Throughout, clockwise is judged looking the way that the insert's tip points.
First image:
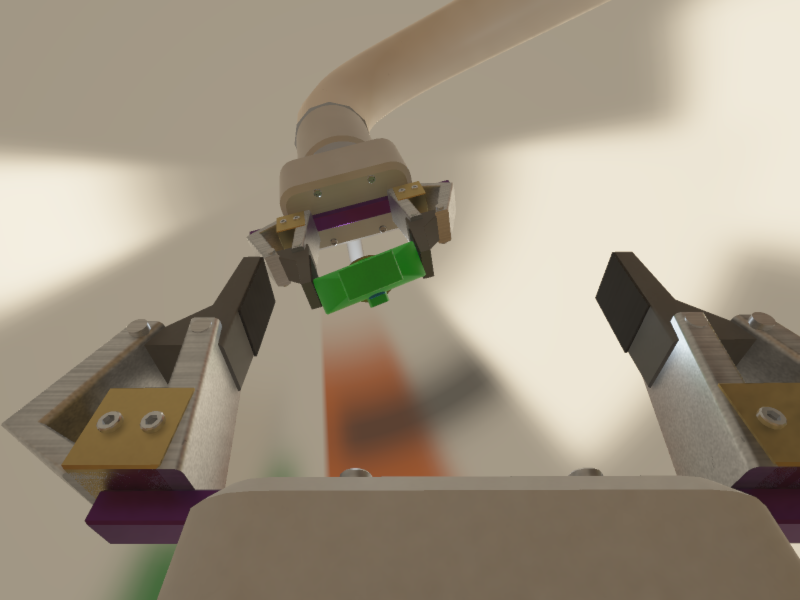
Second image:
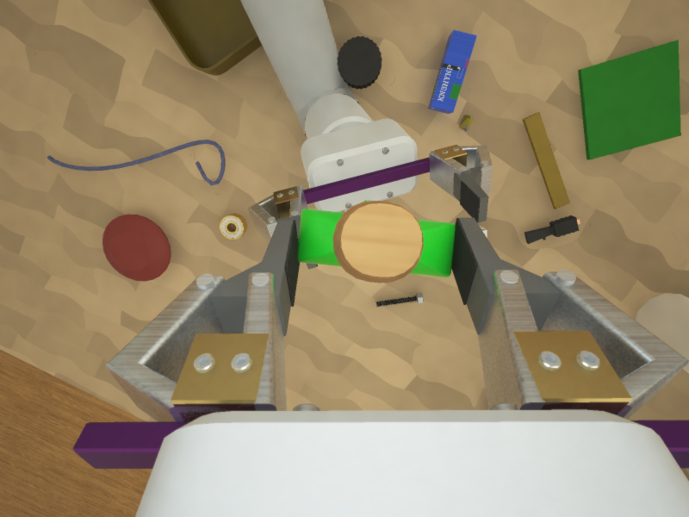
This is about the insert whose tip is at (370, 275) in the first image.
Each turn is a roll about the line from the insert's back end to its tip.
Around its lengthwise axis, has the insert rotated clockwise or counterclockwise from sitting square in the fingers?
clockwise

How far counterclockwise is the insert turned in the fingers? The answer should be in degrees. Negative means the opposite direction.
-7
